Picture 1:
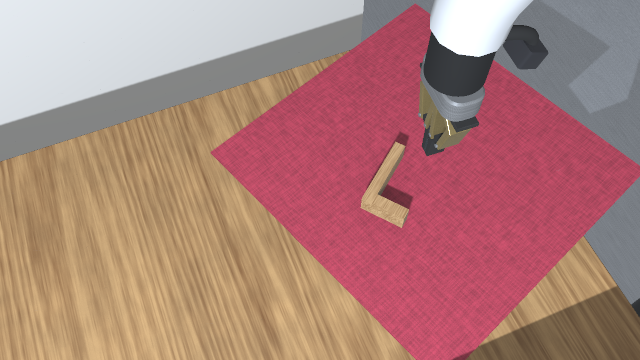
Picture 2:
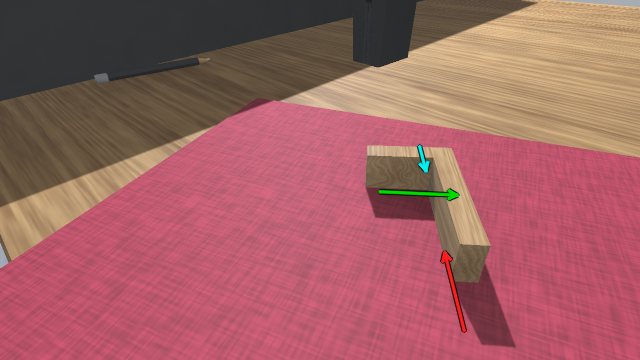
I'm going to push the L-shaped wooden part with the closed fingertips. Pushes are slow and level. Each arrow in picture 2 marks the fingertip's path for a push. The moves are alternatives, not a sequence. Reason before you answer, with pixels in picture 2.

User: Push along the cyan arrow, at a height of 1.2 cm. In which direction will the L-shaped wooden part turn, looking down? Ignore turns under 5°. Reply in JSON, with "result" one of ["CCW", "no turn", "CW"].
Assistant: Center of mass: (432, 192)
Path: (419, 146) to (425, 170)
The line of the push goes through the center of mass.
That leaves almost no lever to turn it.
Answer: {"result": "no turn"}

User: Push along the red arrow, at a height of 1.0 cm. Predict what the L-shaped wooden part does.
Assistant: Center of mass: (432, 192)
Path: (464, 330) to (444, 252)
Looking along the push, its line passes 0.1 cm left of the center of mass.
That leaves almost no lever to turn it.
Answer: It slides along with almost no turn.
